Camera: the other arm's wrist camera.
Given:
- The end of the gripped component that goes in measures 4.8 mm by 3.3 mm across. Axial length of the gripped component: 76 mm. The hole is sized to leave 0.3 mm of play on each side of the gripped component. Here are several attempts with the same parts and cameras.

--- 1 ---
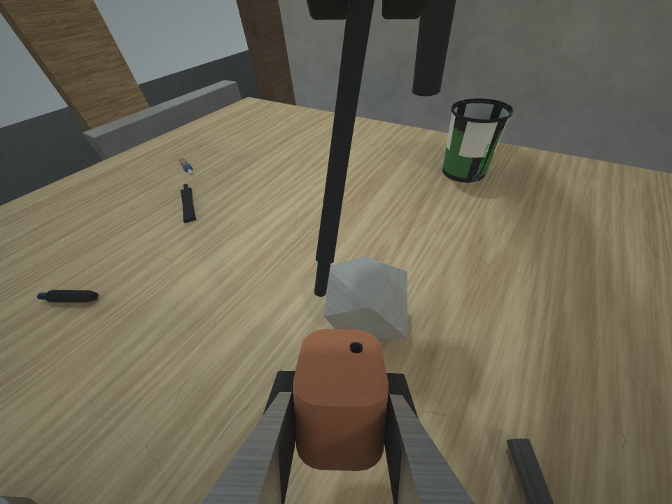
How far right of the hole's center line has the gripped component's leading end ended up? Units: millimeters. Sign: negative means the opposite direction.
-11
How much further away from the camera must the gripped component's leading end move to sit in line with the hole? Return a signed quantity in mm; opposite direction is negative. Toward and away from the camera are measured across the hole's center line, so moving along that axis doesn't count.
11
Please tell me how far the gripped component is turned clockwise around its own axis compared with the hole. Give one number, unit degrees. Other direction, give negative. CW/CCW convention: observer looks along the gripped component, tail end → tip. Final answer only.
0
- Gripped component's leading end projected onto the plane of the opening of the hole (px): x=321, y=371
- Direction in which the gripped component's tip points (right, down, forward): [-0.14, 0.85, 0.50]

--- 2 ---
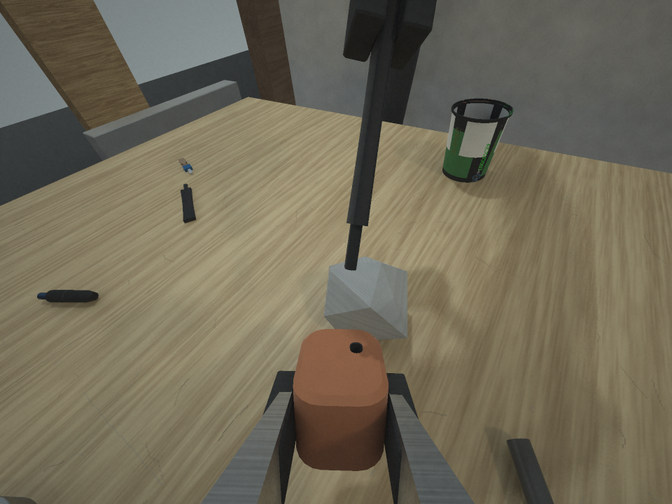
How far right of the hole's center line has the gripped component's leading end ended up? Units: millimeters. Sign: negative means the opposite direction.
-3
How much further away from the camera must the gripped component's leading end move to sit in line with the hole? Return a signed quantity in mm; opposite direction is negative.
3
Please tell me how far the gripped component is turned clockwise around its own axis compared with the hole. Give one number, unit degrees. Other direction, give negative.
-8
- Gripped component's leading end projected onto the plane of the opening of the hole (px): x=348, y=353
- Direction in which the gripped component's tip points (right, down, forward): [-0.13, 0.98, 0.12]

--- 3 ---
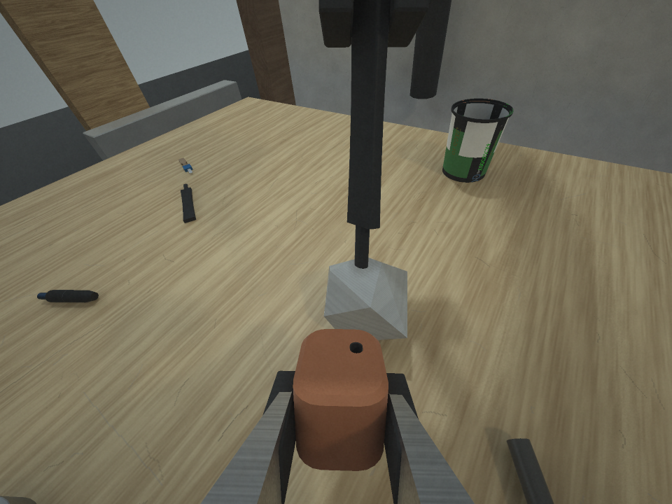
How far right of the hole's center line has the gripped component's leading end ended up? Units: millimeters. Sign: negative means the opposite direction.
1
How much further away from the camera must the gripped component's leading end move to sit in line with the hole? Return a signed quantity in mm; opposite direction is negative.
-2
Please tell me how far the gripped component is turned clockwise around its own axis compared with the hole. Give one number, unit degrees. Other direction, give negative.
-32
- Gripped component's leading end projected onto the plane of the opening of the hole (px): x=358, y=344
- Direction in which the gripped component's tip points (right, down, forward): [0.00, 0.95, 0.30]

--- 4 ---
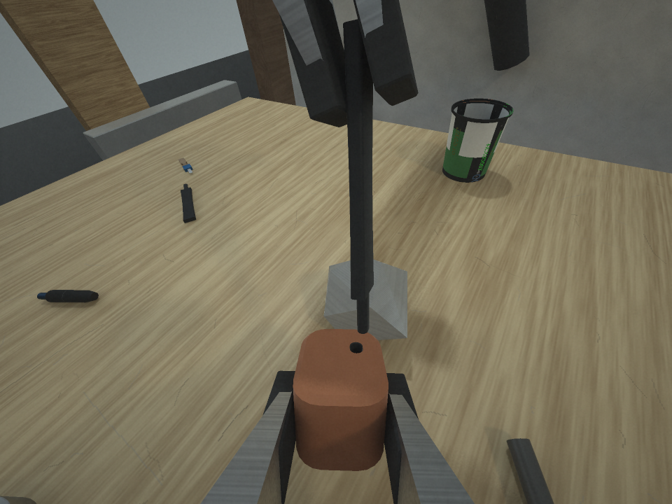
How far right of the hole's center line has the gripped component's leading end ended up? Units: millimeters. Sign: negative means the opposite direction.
2
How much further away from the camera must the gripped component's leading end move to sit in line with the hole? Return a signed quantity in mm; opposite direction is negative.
5
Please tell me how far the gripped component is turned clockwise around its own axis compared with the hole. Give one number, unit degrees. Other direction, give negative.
19
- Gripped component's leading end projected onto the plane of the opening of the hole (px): x=362, y=358
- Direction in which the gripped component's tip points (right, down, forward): [0.04, 0.95, 0.30]

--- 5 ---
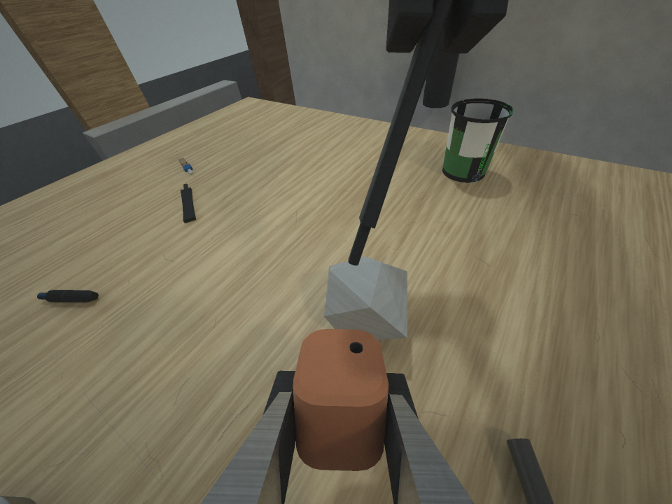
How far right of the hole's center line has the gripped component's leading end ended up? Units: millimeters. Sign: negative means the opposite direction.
-2
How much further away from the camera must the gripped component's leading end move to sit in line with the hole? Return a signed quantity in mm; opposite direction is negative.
-1
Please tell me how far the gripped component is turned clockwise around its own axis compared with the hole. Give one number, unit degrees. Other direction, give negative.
1
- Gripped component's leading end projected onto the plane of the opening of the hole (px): x=350, y=345
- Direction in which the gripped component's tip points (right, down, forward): [-0.29, 0.91, 0.29]

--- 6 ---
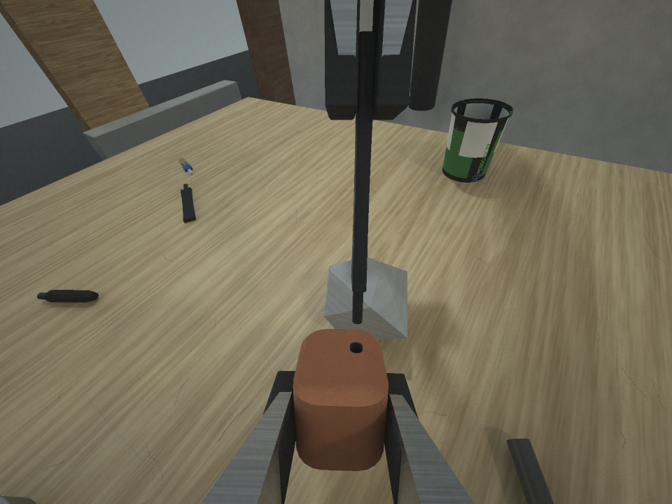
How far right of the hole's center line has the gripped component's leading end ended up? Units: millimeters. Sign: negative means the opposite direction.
0
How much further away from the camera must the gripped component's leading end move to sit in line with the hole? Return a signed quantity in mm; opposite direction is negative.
0
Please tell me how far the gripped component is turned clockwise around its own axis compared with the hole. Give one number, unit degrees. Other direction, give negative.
0
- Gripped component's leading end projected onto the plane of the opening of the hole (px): x=356, y=347
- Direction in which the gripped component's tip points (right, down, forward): [0.00, 0.95, 0.30]

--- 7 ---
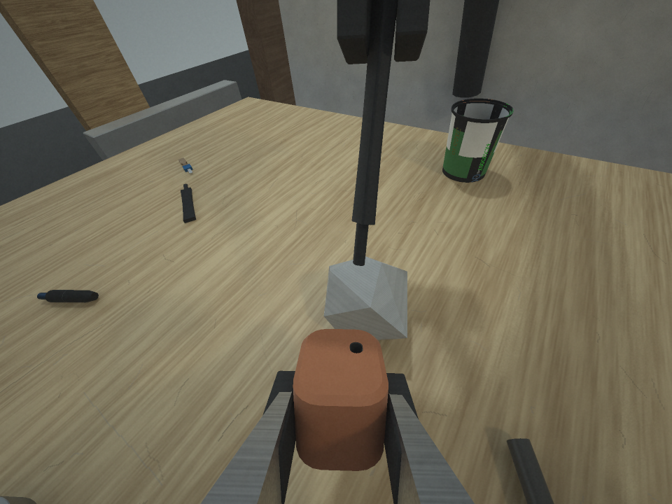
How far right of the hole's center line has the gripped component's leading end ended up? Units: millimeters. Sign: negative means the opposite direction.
0
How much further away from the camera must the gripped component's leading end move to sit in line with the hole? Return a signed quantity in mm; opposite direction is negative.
-3
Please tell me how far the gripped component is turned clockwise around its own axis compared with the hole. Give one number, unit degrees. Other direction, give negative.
-13
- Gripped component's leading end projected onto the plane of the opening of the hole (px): x=356, y=341
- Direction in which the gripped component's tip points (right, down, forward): [-0.08, 0.98, 0.18]
